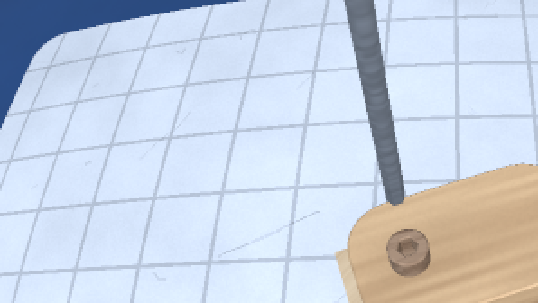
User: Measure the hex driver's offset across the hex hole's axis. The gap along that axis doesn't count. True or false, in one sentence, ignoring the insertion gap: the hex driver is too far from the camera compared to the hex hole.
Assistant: True, it is too far from the camera.
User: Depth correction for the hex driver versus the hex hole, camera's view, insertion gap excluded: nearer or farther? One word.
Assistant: nearer
